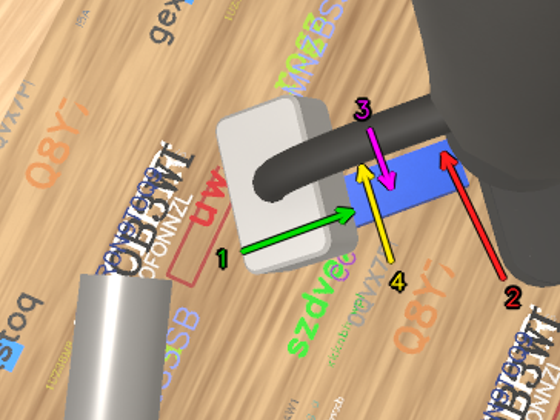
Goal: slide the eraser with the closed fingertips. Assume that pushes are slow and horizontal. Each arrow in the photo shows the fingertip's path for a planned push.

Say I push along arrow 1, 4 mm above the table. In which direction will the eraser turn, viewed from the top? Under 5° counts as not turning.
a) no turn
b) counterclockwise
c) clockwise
a
